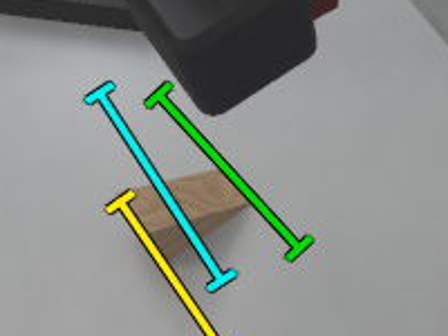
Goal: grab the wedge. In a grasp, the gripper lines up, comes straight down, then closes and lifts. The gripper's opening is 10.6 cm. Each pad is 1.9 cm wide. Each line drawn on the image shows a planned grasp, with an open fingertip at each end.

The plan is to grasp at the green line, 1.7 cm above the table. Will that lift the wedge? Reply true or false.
false
